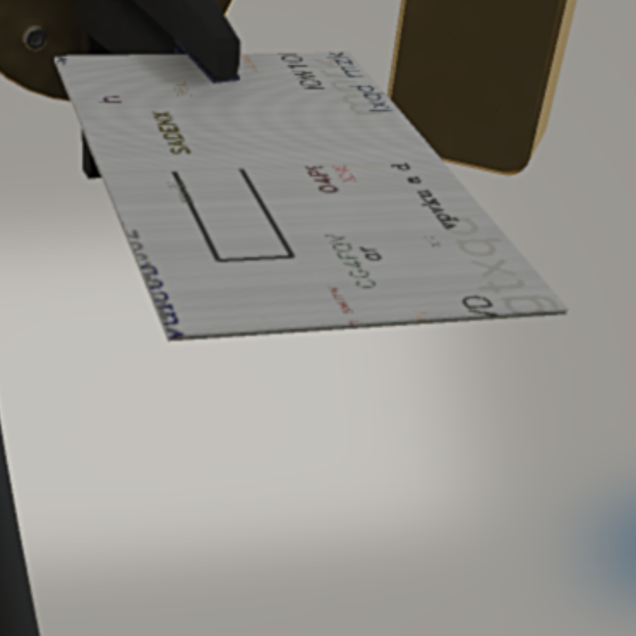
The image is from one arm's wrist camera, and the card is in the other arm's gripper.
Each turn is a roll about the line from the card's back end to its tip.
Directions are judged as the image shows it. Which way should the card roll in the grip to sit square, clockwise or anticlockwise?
Anticlockwise

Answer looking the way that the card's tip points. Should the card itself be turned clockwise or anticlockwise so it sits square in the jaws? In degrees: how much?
Clockwise, 3 degrees

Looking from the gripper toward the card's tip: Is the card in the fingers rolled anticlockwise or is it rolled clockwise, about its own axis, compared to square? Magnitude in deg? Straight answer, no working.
Anticlockwise, 3 degrees
